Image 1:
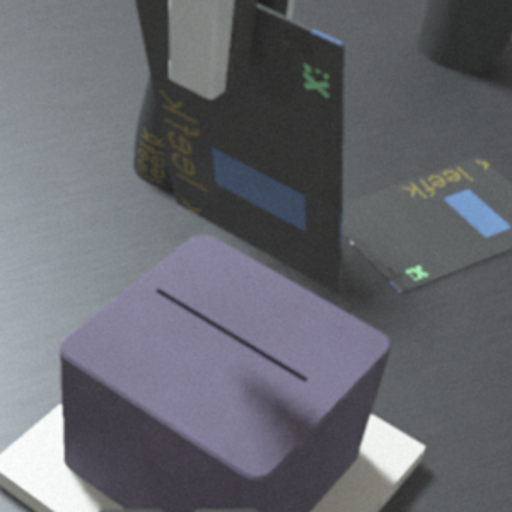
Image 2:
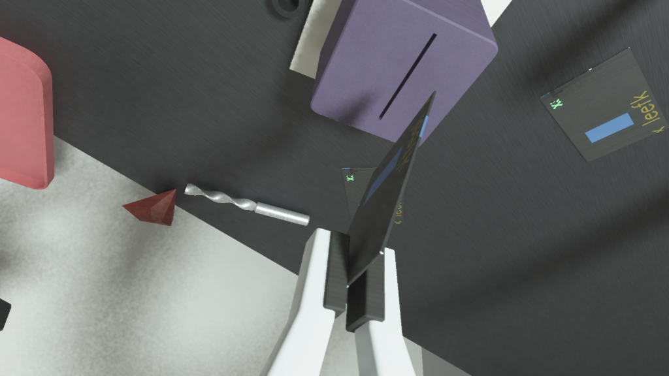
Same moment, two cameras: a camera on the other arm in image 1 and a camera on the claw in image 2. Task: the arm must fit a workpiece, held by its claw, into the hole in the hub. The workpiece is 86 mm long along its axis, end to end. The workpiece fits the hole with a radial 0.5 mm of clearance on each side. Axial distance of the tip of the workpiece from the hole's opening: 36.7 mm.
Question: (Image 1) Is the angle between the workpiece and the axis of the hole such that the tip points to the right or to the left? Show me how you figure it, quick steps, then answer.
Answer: Tip at [256, 246]
50 mm back along its center line: [242, 117]
If it were straight, that would be at [281, 84]
The difference has a component of 33.0 px to the left
At about 4.36 px/mm, that's 33.0 / 4.36 = 7.6 mm
Its back end leans asin(7.6 / 50) = 9° that way, so its tip points to the right
Answer: Right

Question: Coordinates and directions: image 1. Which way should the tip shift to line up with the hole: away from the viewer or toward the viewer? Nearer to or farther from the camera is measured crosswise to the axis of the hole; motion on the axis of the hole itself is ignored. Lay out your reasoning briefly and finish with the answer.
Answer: Image 1: tip at [256, 246], hole at [229, 333]
Image 2: tip at [401, 136], hole at [404, 81]
Let g be the gap along the axis, d the offset away from image 1's camera, and s the offset to the right in image 1
s ≈ 3.9 mm
In image 1 it looks 23.8 mm out along the axis: 0.7 g + 0.71 d - 0.01 s = 23.8
In image 2 it looks -2.7 mm across the axis (right is positive): 1.0 d - 0.05 s = -2.7
Solving: g = 36.6 mm, d = -2.5 mm
Answer: Away

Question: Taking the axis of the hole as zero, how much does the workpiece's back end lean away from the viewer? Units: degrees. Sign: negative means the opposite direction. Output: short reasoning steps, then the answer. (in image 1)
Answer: If it were straight, the workpiece would be seen about 49° from end-on
It's seen about 36° from end-on
Its back end leans 49 - 36 = 13° toward the viewer, so its tip points away from the viewer
Answer: -13

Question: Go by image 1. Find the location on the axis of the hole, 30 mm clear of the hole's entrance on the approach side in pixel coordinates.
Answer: [240, 257]

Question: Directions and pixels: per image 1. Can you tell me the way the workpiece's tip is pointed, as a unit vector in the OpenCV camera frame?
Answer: [0.12, 0.46, 0.88]

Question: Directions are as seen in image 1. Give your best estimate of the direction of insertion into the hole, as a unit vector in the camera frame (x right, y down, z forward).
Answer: [-0.07, 0.64, 0.76]

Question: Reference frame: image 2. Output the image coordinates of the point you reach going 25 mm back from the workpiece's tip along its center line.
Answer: [388, 169]

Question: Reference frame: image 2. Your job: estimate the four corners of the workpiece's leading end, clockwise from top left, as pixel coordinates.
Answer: [432, 92], [434, 93], [376, 171], [374, 170]

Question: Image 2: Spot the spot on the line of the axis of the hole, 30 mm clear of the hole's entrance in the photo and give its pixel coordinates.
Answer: [406, 119]

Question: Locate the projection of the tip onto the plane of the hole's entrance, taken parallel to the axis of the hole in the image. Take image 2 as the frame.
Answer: [399, 88]

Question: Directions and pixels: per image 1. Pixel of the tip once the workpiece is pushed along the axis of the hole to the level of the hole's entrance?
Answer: [241, 341]

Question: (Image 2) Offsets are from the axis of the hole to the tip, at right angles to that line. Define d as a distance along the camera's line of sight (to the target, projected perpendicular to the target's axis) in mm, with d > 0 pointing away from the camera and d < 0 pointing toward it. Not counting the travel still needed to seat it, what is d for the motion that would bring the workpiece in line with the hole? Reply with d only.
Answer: -3.8

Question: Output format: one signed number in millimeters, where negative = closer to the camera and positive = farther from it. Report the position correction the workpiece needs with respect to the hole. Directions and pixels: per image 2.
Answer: -3.8
